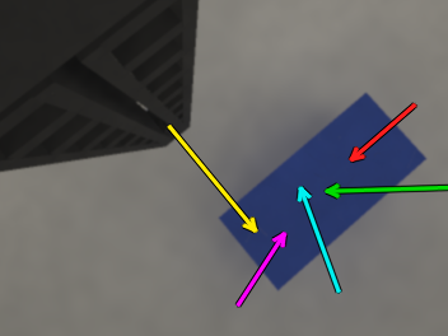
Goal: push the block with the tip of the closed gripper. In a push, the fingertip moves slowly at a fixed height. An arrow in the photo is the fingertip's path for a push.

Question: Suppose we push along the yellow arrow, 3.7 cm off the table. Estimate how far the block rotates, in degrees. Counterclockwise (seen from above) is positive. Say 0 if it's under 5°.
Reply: 21
